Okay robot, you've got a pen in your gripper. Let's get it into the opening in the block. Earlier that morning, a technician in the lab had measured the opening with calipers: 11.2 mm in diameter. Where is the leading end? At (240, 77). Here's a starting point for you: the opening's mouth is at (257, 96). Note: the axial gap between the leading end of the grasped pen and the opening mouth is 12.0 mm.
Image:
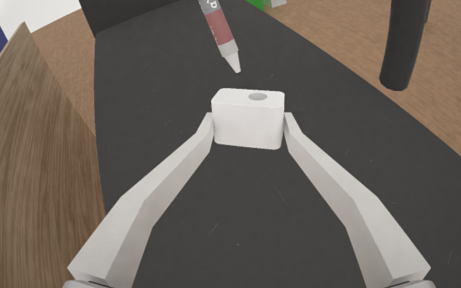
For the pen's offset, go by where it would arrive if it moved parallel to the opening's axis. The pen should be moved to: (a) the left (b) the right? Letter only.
b

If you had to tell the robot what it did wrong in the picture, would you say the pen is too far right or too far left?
I'd say it's too far left.

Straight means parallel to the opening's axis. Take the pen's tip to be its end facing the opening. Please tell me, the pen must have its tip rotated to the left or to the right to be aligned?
To the left.

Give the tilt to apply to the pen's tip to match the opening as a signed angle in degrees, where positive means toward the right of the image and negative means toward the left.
-21°

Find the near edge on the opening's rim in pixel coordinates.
(258, 100)

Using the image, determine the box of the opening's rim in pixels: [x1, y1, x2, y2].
[248, 92, 267, 100]

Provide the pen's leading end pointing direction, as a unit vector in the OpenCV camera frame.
[0.36, 0.88, 0.32]

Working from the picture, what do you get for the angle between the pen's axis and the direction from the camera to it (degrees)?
72 deg

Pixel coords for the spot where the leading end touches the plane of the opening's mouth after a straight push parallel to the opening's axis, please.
(241, 97)

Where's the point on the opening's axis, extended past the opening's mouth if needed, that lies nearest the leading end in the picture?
(257, 77)

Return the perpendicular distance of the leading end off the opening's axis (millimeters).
9.5 mm
